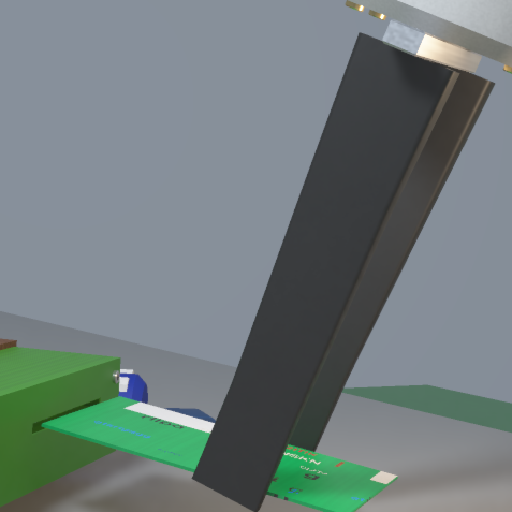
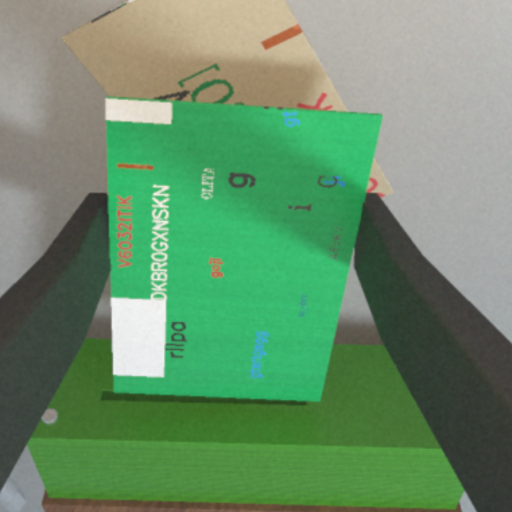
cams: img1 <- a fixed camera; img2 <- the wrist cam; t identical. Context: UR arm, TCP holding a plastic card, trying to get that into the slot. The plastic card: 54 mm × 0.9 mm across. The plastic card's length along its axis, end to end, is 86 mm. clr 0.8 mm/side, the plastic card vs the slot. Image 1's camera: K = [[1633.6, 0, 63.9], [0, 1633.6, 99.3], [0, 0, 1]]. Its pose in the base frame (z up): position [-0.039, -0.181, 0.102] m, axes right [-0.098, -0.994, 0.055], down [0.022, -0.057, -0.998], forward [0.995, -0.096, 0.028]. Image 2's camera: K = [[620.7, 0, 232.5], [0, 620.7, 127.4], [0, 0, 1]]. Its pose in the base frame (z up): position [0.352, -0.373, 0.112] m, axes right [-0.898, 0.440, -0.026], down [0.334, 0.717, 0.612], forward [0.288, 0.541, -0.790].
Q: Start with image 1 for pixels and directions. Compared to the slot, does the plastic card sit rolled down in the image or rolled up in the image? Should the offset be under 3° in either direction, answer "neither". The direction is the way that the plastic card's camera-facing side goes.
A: neither
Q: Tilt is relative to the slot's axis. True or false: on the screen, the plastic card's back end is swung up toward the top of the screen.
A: False
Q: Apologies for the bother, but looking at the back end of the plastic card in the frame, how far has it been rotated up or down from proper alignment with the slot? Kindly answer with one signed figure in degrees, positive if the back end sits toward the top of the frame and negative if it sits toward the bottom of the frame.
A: -9°
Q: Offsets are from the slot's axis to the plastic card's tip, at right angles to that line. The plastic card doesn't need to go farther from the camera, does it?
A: Yes, it does.
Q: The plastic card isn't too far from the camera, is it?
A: No, it isn't.
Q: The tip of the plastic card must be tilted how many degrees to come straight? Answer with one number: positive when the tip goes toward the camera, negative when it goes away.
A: +3°
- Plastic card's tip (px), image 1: x=82, y=410
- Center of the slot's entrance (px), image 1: x=68, y=415
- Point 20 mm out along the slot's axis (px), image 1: x=134, y=423
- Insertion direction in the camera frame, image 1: [-0.93, -0.04, 0.35]
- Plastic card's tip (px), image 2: x=217, y=396
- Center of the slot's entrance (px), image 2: x=203, y=397
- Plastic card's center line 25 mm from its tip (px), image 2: x=224, y=328
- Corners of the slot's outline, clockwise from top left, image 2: x=102, y=390, x=306, y=395, x=306, y=404, x=100, y=399
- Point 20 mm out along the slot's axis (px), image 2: x=201, y=355
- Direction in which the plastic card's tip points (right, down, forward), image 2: [-0.07, 0.87, 0.49]
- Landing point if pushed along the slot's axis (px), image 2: x=218, y=406
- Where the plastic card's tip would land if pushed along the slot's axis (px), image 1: x=63, y=408
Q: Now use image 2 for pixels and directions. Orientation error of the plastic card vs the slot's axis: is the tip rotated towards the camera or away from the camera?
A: Towards
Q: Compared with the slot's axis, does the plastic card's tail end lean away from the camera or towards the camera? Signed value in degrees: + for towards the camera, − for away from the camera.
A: -8
